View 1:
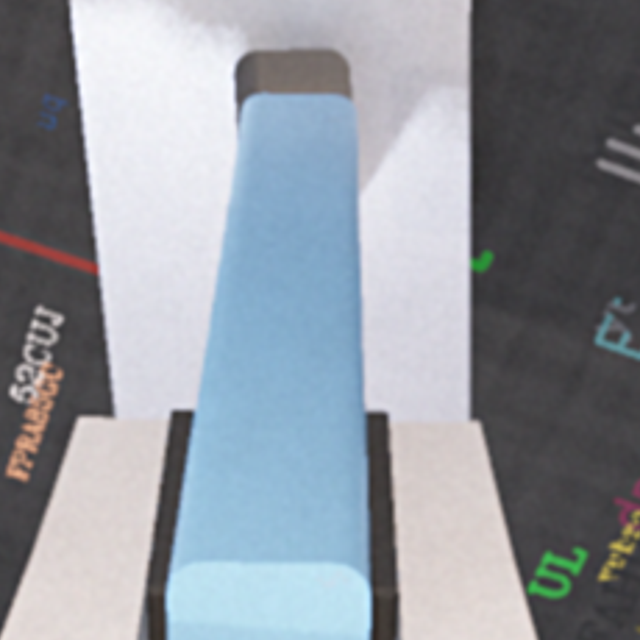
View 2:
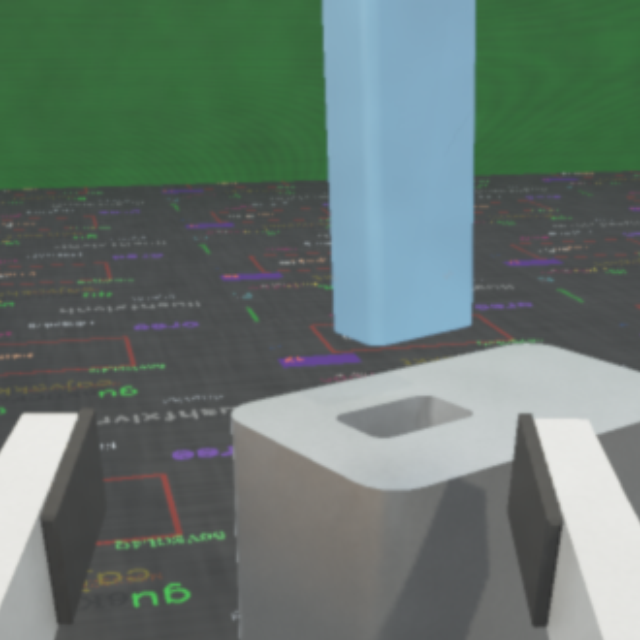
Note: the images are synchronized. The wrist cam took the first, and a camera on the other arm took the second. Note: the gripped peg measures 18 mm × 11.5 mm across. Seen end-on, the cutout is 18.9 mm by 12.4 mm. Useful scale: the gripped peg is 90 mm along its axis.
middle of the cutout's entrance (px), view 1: (294, 136)
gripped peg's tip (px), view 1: (299, 182)
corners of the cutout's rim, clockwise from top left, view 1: (231, 51), (350, 47), (355, 217), (242, 220)
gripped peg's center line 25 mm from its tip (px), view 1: (293, 276)
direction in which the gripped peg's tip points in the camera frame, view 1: [-0.01, -0.49, 0.87]
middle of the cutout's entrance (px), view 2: (404, 415)
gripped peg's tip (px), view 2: (403, 326)
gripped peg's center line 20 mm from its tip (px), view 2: (401, 184)
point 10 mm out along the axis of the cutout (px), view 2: (406, 350)
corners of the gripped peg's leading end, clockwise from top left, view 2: (328, 329), (428, 307), (477, 323), (375, 347)
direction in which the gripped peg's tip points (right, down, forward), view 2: [0.03, 0.92, 0.39]
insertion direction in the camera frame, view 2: [-0.01, 0.93, 0.37]
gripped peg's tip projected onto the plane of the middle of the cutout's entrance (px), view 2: (401, 414)
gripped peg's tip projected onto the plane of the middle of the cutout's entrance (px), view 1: (302, 135)
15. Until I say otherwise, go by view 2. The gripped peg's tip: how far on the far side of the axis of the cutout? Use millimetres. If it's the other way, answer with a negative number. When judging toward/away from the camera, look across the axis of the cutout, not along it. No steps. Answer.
1
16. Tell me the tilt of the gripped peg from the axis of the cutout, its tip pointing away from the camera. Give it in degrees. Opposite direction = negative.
1
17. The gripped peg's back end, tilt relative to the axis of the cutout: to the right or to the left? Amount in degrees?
2° left
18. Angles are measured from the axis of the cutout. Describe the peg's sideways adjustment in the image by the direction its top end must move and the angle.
Right, 2°
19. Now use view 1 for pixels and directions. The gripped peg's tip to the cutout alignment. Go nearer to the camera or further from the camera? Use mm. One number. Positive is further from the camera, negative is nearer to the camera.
0
